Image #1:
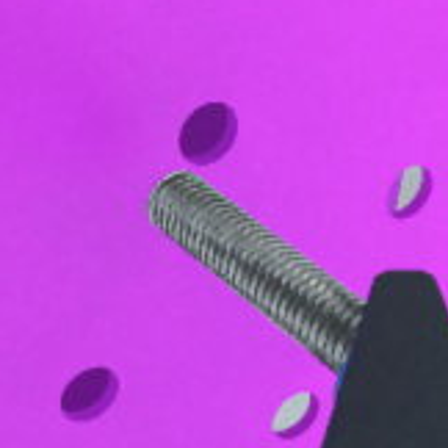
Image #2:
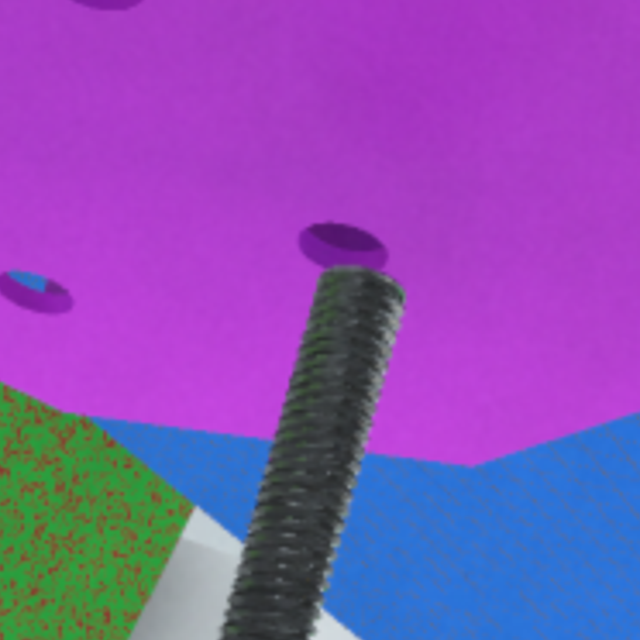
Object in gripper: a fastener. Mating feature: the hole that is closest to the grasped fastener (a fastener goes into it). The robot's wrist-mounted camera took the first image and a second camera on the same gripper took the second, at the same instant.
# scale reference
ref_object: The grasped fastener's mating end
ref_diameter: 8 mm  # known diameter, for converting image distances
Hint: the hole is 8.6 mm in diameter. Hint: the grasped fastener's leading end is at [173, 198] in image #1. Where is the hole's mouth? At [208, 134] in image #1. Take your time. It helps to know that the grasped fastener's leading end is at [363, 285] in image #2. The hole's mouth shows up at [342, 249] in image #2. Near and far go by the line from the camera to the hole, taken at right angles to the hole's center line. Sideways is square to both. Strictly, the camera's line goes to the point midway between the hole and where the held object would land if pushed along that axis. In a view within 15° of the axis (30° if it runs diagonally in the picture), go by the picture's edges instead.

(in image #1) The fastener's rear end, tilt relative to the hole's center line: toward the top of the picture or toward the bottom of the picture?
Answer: up
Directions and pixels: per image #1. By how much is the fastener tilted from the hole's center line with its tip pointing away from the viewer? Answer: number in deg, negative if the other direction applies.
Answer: -2
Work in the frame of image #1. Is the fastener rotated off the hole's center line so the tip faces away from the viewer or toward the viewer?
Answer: toward
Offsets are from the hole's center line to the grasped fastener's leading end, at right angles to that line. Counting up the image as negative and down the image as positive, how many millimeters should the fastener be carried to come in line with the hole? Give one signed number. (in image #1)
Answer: -8.7 mm
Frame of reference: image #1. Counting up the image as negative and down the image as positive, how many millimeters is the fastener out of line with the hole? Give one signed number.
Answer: +8.7 mm
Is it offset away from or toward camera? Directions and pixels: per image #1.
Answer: Toward
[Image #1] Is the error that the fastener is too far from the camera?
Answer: No
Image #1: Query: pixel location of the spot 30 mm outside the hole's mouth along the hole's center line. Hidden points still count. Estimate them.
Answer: [350, 246]
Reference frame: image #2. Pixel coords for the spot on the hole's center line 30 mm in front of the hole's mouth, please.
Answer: [268, 546]
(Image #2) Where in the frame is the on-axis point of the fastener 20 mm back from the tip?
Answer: [304, 500]
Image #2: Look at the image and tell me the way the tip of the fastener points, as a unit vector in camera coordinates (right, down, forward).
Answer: [0.27, -0.94, 0.21]
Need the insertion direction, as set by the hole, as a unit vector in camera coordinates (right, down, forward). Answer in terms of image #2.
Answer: [0.24, -0.94, 0.25]
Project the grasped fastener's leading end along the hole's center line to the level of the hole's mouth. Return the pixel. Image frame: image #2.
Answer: [385, 197]
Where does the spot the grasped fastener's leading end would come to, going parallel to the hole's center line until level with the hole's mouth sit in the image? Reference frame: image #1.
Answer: [136, 166]
